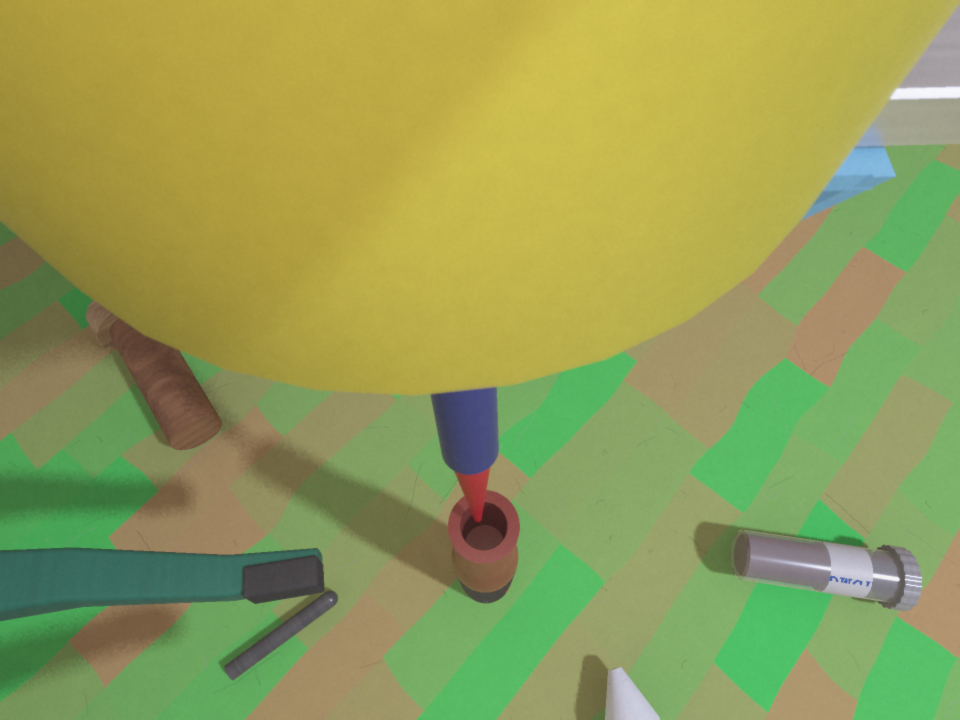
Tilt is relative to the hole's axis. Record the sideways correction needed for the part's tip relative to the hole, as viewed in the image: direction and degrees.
Left, 2°

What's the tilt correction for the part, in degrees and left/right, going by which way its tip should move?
2° left

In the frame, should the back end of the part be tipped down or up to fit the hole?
down

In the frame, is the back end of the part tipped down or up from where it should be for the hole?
up

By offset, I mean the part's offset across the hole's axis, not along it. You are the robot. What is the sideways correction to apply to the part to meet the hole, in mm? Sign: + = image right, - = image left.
+2 mm

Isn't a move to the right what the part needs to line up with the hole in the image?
Yes

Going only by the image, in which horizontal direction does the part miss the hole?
Leftward

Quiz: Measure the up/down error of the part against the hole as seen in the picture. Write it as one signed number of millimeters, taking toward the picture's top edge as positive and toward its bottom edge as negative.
+1 mm

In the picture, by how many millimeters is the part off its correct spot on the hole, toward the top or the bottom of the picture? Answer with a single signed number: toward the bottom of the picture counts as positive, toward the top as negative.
-1 mm
